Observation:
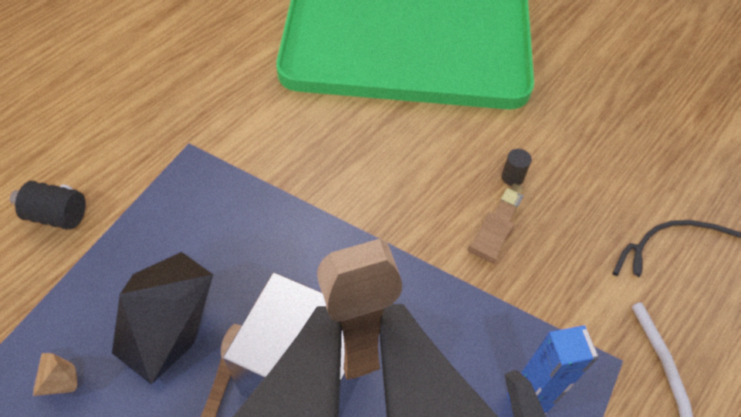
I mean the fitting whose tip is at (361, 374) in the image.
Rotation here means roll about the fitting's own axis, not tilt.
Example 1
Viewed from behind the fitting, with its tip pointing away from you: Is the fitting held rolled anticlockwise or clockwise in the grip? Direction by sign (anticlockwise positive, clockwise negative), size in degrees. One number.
16
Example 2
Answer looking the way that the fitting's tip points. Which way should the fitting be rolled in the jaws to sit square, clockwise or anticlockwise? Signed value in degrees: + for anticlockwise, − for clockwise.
-16
